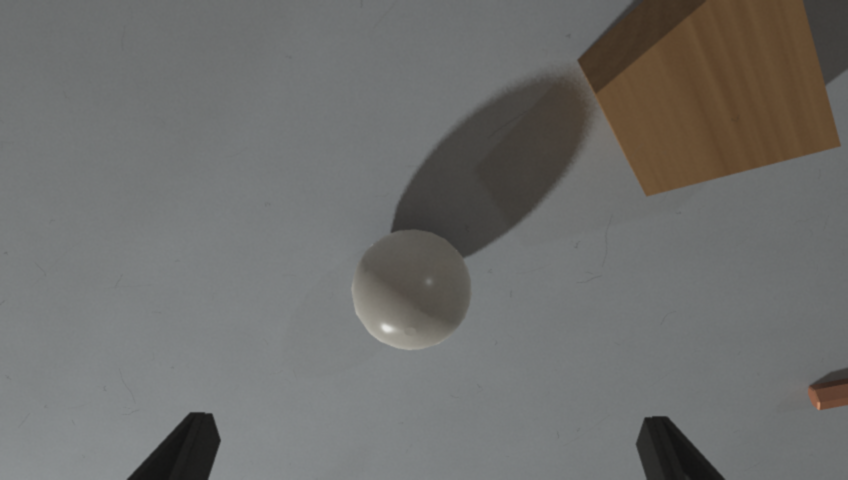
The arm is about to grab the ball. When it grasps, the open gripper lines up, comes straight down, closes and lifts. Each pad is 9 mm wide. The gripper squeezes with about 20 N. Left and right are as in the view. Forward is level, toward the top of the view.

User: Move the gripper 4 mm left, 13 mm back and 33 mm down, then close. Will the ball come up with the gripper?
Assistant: No
